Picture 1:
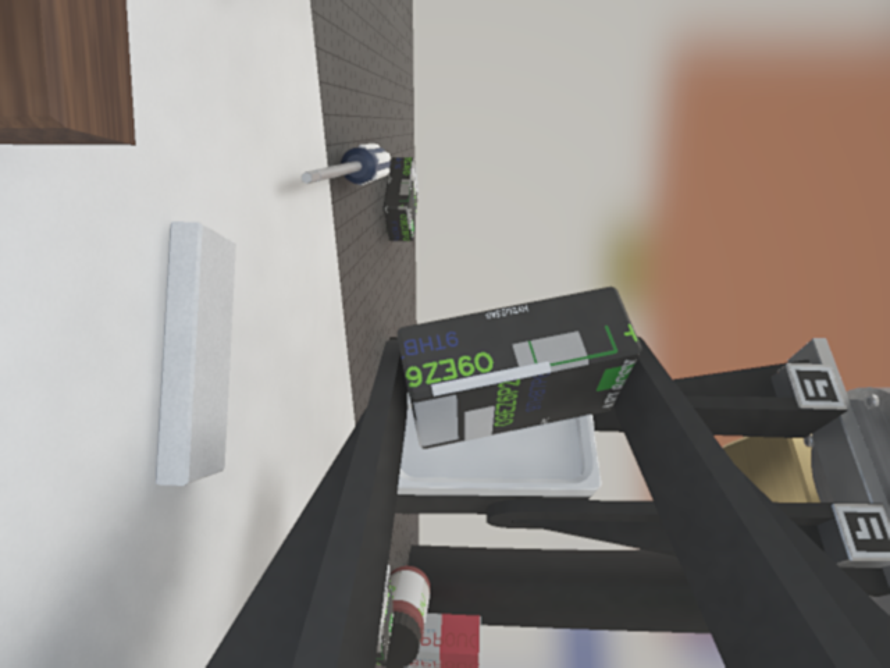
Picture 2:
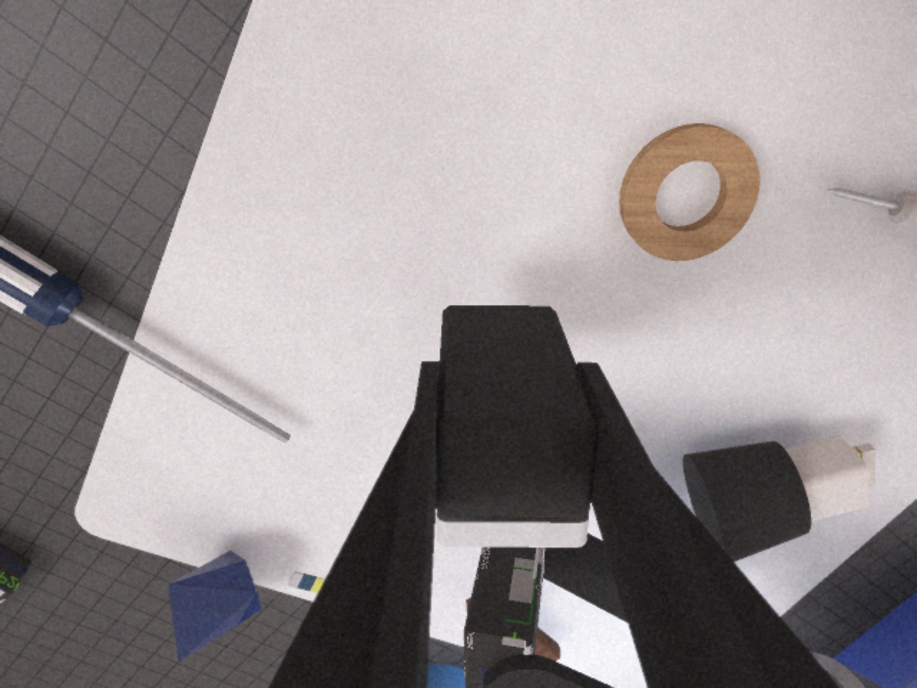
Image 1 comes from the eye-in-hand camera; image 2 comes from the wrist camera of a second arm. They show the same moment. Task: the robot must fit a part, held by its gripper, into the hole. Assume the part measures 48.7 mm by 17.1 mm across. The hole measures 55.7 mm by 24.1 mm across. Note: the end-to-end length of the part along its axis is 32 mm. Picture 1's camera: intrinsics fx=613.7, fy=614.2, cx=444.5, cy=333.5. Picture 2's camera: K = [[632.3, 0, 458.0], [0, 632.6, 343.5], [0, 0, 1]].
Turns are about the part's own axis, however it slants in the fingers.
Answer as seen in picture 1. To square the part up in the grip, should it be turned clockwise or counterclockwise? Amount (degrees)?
clockwise, 12°

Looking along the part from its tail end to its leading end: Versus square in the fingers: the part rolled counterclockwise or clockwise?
counterclockwise
